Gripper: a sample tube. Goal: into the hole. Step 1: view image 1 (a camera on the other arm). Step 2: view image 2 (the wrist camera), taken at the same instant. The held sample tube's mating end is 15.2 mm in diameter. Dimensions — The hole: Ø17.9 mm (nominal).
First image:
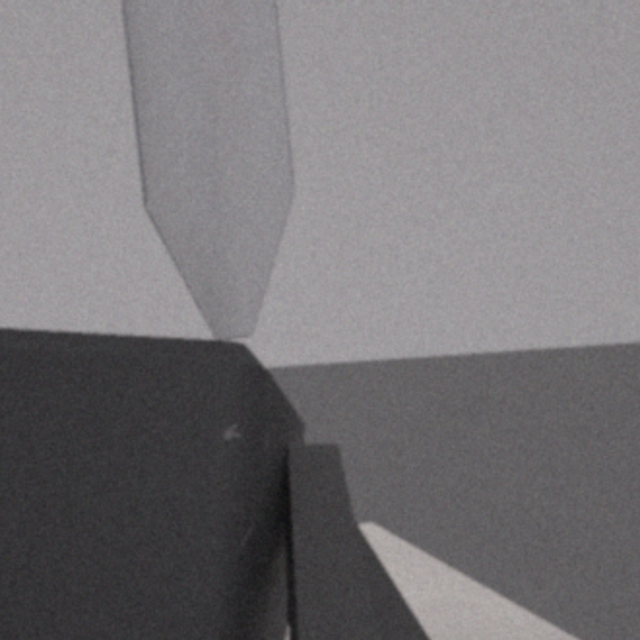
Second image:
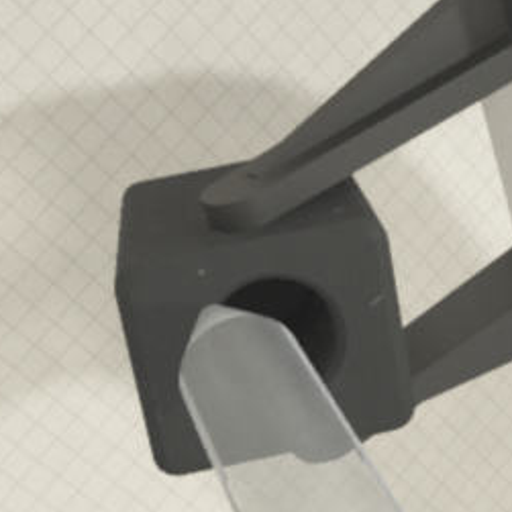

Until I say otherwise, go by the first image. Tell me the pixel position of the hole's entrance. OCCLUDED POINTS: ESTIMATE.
(142, 369)
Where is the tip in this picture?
(234, 337)
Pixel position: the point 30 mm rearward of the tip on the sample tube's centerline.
(201, 29)
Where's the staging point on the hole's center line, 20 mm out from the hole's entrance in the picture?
(162, 162)
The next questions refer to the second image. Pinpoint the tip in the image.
(212, 317)
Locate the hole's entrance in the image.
(274, 342)
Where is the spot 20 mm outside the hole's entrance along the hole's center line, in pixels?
(289, 404)
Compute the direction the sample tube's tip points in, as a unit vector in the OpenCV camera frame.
[-0.32, -0.39, 0.86]
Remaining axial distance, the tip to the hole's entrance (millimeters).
5.0 mm
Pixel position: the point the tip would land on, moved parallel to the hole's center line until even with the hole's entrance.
(210, 304)
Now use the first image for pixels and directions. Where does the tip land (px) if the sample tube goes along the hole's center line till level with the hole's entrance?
(229, 387)
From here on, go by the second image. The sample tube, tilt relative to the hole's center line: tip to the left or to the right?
Left
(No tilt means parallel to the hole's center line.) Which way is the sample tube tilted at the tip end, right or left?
Left
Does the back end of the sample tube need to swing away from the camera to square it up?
No
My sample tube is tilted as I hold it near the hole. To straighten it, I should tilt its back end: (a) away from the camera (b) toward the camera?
b
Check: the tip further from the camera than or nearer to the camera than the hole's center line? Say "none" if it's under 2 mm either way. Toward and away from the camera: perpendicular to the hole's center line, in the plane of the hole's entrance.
Nearer
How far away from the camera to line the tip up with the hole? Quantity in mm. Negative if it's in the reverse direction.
7.1
